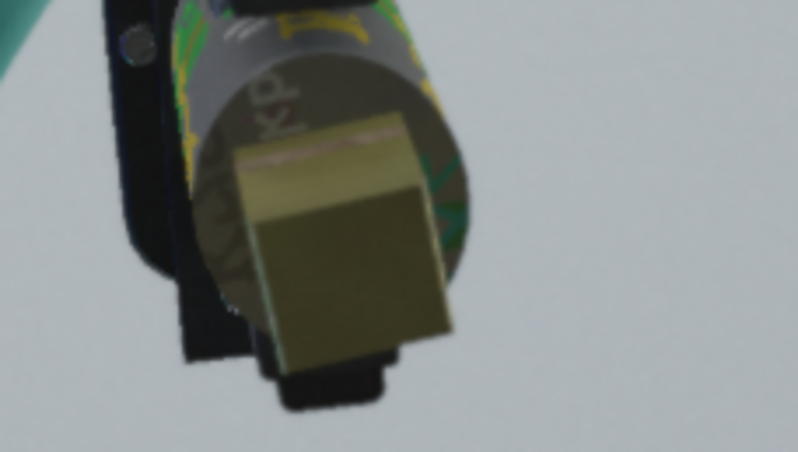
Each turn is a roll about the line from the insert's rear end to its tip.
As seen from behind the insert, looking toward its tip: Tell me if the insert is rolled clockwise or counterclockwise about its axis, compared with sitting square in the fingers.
Clockwise
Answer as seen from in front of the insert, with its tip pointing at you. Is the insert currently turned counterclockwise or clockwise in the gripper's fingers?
Counterclockwise
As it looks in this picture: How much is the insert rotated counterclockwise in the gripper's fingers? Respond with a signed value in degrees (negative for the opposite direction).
8
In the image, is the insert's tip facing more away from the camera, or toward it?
Toward
